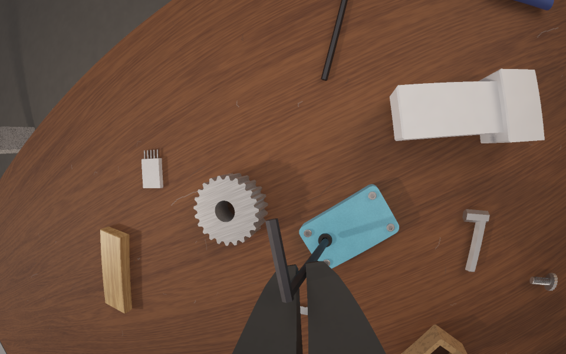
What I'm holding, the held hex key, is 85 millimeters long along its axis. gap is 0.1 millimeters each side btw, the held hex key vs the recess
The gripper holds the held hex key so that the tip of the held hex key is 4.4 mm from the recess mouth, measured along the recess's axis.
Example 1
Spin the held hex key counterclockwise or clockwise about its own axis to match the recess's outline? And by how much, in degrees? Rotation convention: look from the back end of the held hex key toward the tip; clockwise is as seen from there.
Unclear from this view: probably between 14.0° counterclockwise and 50.0° counterclockwise. A closer look or another angle would help.
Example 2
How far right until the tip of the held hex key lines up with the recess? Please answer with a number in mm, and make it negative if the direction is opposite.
0
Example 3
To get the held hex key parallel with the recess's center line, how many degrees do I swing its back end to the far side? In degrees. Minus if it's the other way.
2.1
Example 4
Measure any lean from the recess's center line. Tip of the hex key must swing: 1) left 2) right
1
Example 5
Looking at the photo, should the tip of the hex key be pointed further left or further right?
It should be pointed further left.
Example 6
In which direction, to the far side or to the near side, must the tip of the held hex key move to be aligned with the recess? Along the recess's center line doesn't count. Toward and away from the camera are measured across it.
far side
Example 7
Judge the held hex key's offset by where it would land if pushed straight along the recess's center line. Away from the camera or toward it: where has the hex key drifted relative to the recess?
Toward it
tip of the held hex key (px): (325, 241)
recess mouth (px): (325, 241)
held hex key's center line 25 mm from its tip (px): (317, 252)
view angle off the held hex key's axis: 17.2°
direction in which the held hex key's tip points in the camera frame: [0.32, -0.02, 0.95]
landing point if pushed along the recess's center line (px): (326, 239)
